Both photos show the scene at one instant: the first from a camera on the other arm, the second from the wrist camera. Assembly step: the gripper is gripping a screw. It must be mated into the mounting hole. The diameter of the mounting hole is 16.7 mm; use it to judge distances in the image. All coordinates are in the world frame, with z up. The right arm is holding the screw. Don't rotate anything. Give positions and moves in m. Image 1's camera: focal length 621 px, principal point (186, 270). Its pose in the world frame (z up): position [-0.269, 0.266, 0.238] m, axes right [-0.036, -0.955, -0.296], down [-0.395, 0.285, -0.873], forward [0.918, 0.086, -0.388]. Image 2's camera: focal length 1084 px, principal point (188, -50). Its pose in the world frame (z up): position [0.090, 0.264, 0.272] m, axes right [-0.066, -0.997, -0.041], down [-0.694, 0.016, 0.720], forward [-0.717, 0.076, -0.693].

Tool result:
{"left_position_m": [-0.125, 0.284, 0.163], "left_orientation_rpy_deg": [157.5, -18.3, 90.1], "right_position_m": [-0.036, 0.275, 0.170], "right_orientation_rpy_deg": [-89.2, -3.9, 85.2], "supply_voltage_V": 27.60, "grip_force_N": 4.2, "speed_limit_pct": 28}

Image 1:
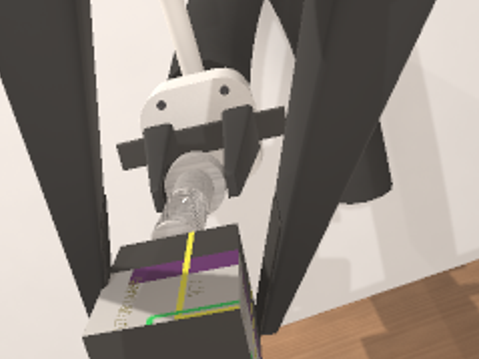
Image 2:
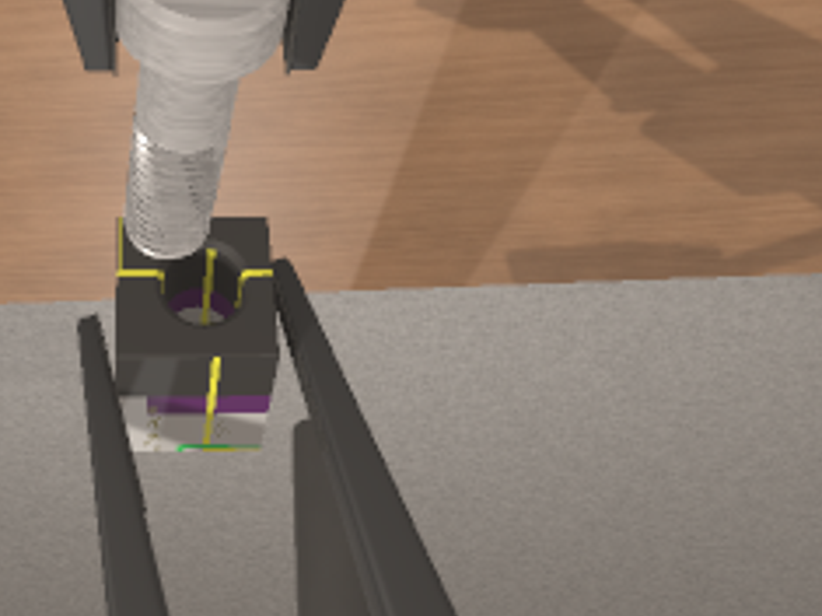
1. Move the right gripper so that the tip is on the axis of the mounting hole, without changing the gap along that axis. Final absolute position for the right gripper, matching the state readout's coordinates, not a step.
[-0.037, 0.267, 0.167]
